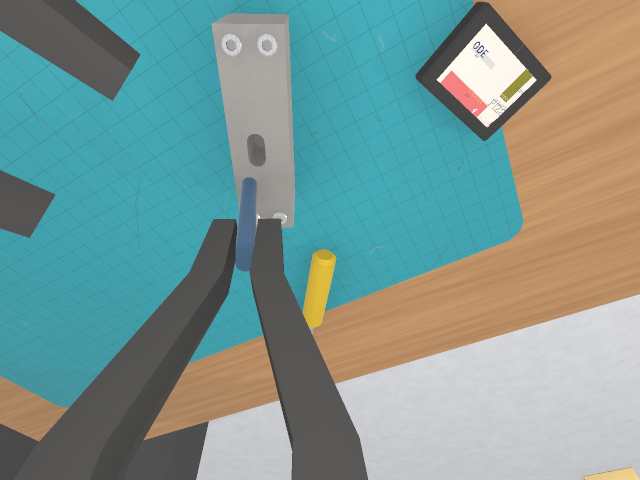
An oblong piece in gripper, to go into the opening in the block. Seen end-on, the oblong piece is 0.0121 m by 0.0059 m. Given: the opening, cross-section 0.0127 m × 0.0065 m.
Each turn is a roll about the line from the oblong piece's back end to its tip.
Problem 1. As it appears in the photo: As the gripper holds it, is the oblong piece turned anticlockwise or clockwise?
Clockwise
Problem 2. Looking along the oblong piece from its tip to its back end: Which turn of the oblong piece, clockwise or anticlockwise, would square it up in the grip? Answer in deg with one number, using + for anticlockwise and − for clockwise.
-7
